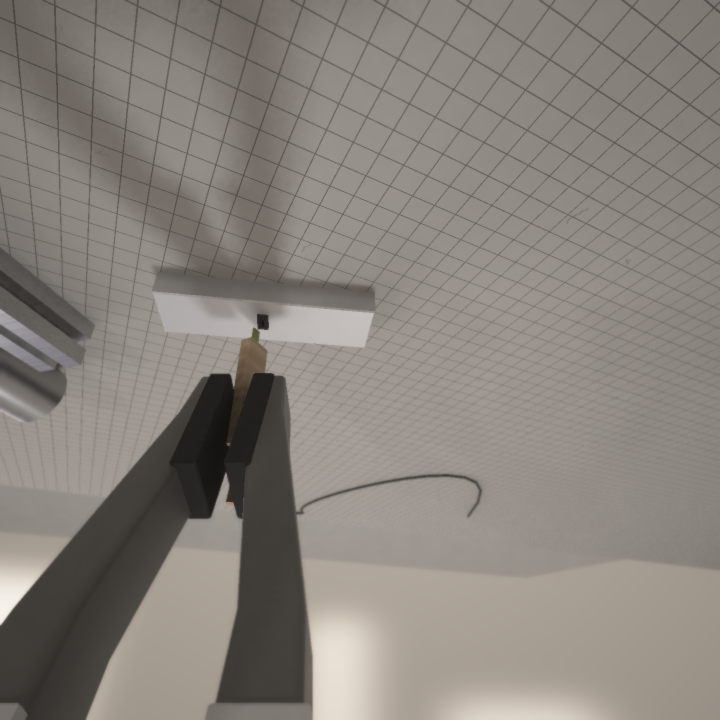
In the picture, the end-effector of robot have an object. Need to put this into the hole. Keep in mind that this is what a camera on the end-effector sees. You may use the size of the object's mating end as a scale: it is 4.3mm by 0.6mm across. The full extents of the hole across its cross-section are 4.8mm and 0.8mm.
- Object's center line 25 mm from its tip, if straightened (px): (249, 386)
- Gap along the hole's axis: 1.6 mm
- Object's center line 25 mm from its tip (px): (249, 386)
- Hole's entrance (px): (262, 323)
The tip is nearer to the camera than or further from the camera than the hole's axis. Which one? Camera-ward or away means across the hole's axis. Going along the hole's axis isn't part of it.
Further
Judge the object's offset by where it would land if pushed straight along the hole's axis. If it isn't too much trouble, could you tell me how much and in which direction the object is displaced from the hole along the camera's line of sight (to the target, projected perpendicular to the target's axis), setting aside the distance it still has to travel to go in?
2.7 mm away from the camera
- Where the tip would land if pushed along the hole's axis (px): (257, 326)
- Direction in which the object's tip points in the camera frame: [0.00, -0.85, 0.53]
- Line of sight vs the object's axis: 55.2 deg
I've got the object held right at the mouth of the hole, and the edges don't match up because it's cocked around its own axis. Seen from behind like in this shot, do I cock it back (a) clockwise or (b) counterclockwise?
a
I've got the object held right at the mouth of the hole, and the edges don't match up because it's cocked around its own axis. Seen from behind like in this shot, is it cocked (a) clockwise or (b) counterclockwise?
b
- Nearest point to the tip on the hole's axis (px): (262, 326)
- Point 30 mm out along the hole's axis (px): (253, 392)
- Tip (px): (256, 330)
